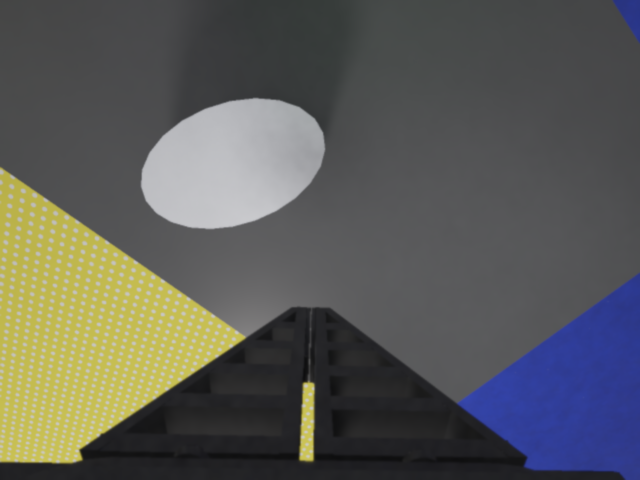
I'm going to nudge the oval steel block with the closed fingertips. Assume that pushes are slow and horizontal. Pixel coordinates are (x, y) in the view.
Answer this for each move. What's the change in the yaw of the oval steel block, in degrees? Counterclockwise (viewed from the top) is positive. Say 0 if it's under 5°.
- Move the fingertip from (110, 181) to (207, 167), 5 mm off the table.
0
